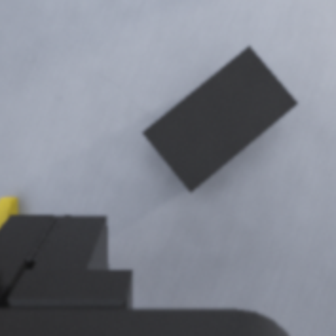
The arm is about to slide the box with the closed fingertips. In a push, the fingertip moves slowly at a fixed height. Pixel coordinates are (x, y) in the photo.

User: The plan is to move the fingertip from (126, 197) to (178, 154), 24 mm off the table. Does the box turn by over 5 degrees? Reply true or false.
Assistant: false
